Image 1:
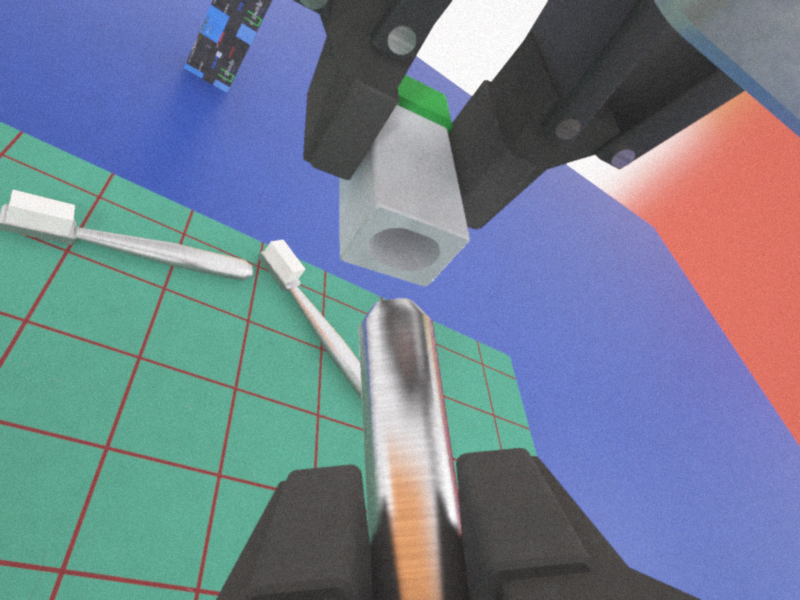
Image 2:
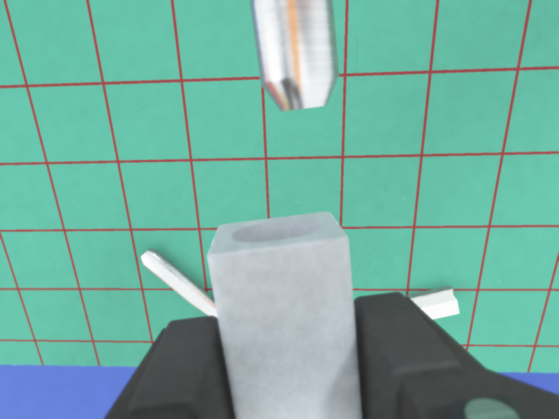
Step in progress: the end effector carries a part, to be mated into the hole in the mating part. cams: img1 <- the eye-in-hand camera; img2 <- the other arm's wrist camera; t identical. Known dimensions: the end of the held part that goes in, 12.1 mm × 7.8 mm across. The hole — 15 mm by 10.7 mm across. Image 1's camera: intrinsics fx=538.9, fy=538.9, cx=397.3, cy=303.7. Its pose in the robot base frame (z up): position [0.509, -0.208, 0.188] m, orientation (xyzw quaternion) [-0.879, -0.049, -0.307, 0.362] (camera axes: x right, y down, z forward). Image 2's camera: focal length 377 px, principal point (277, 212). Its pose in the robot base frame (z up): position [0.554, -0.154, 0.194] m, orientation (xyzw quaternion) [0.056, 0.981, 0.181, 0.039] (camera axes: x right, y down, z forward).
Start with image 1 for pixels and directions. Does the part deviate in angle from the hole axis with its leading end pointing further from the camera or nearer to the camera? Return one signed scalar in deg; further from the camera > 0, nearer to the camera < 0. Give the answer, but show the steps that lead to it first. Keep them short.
If it were straight, the part would be seen about 53° from end-on
It's seen about 54° from end-on
Its tail end leans 54 - 53 = 1° further from the camera, so its leading end points nearer to the camera
=> -1
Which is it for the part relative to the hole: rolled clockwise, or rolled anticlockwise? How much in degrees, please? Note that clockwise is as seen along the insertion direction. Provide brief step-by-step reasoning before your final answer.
Across its leading end, its midline runs from (372, 309) to (414, 305)
Matched to the hole, that would run from (374, 302) to (411, 312)
So it's rolled about 33° anticlockwise
=> 33 deg anticlockwise
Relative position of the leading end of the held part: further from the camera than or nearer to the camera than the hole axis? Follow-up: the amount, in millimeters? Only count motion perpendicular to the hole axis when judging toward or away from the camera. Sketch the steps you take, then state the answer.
Image 1: leading end at (393, 307), hole at (404, 250)
Image 2: leading end at (304, 108), hole at (275, 230)
Let g be the gap along the axis, d the offset away from image 1's camera, and s the offset to the right in image 1
s ≈ -3.0 mm
In image 1 it looks 9.3 mm out along the axis: 0.74 g + 0.68 d + 0.01 s = 9.3
In image 2 it looks 16.9 mm out along the axis: 0.96 g + 0.24 d - 0.16 s = 16.9
Solving: g = 18.8 mm, d = -6.7 mm
=> 6.7 mm nearer
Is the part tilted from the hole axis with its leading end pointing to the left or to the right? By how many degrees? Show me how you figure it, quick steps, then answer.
Leading end at (393, 307)
30 mm back along its center line: (410, 486)
If it were straight, that would be at (408, 485)
The difference has a component of 2.6 px to the right
At about 7.43 px/mm, that's 2.6 / 7.43 = 0.3 mm
Its tail end leans asin(0.3 / 30) = 1° that way, so its leading end points to the left
=> 1 deg left
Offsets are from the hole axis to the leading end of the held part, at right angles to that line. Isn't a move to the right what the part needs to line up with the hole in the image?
Yes
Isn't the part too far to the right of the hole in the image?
No
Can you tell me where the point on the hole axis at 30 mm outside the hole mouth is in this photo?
(418, 383)
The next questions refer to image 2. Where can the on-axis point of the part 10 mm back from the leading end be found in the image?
(295, 34)
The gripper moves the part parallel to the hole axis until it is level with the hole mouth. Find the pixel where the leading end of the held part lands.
(316, 232)
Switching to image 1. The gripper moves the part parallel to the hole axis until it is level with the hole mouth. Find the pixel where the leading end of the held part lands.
(386, 227)
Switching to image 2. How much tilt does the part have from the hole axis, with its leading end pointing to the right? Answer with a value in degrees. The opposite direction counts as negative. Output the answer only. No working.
1
